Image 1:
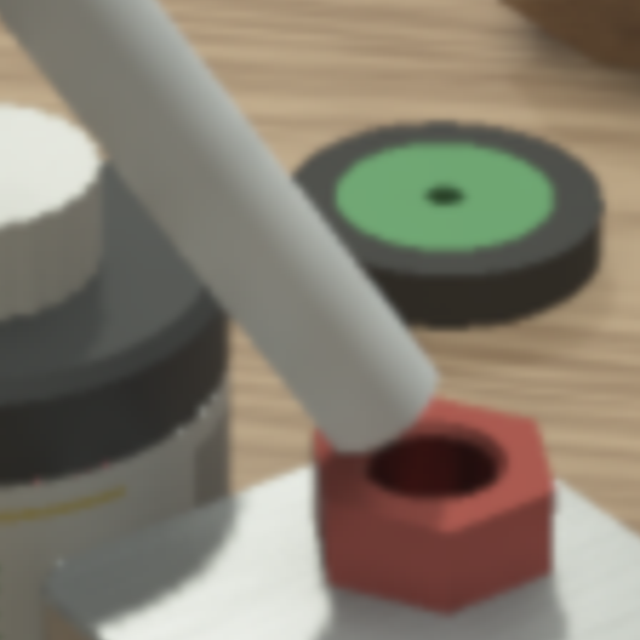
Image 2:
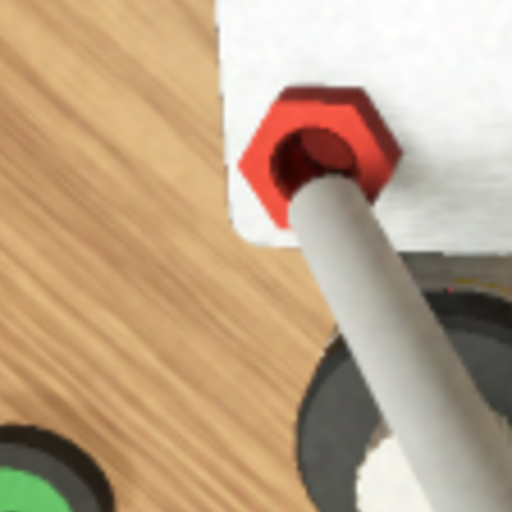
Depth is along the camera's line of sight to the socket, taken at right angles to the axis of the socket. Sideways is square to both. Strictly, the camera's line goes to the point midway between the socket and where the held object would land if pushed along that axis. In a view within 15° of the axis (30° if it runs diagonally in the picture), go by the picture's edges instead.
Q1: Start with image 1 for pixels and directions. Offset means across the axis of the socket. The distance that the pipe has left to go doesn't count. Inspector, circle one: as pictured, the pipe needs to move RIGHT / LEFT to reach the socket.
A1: Right
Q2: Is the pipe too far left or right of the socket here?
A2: left
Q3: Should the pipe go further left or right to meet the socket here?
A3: right
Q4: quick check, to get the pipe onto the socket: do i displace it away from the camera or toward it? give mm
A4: toward the camera, 2.4 mm
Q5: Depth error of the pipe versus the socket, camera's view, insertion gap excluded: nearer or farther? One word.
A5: farther
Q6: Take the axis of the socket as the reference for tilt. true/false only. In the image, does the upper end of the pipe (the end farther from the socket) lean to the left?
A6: true
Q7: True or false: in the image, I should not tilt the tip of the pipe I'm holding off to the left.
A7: False
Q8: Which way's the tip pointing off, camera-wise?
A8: Away from the camera.
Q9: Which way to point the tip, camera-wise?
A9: Toward the camera.
